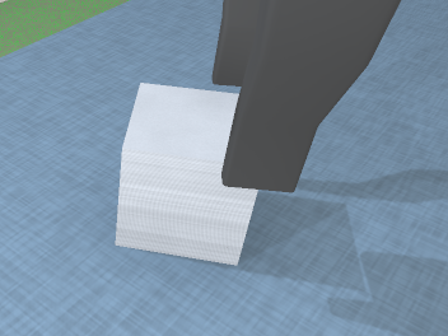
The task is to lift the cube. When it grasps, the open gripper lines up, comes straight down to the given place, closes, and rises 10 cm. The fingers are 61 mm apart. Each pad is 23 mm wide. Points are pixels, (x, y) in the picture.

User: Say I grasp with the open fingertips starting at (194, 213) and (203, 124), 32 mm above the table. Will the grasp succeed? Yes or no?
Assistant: Yes
